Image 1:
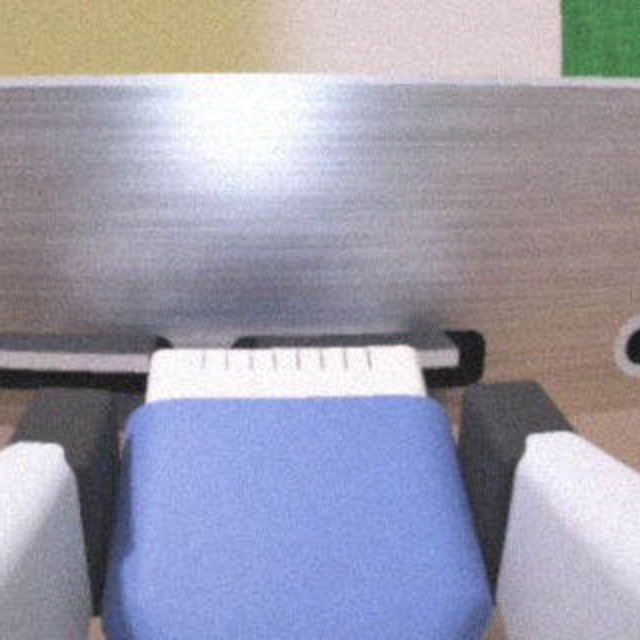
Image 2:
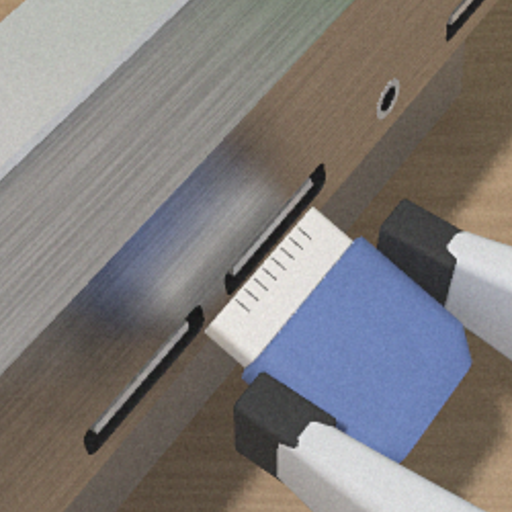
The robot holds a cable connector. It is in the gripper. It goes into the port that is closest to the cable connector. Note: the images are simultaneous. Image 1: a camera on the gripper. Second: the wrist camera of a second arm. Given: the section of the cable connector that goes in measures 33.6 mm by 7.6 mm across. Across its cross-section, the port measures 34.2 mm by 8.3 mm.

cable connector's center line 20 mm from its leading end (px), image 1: [291, 496]
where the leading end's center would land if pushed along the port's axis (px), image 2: [246, 260]
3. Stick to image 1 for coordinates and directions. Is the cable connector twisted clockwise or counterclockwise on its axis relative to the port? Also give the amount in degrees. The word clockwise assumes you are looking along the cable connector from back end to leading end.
0°
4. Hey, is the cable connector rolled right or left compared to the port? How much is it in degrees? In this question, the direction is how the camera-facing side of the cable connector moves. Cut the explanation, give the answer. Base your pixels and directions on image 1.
0°
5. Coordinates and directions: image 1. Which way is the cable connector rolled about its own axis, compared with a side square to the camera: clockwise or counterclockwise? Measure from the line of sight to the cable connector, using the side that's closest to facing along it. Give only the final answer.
clockwise
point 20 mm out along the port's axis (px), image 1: [386, 419]
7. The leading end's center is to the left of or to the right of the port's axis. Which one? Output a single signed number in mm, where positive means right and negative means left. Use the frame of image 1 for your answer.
-9.5
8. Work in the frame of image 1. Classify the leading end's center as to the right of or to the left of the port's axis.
left
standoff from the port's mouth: 3.0 mm
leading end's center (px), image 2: [259, 267]
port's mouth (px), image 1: [360, 363]
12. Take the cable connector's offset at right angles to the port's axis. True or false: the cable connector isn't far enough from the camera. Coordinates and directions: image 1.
True
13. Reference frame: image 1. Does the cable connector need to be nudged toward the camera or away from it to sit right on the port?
Away from it
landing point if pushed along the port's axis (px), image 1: [283, 362]
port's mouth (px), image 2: [276, 227]
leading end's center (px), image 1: [285, 369]
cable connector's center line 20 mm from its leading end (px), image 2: [337, 336]
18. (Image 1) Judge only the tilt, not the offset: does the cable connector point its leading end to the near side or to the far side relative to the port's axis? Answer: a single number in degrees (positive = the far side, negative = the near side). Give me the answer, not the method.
-26
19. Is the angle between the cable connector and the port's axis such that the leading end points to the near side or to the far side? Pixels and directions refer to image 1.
near side
